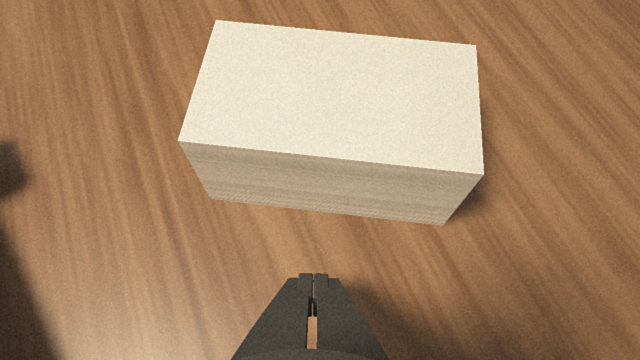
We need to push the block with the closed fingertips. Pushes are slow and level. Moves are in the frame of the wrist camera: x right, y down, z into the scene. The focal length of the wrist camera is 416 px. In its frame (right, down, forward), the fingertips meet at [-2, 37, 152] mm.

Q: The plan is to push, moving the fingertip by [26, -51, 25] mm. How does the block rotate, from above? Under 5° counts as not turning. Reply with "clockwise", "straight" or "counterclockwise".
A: counterclockwise

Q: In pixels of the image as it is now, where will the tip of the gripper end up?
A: [375, 148]

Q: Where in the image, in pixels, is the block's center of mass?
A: [334, 127]

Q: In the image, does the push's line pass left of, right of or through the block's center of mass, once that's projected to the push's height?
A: Right of it

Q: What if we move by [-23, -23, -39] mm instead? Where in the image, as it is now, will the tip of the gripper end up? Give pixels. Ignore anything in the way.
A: [227, 232]

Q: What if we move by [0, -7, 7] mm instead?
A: [313, 258]
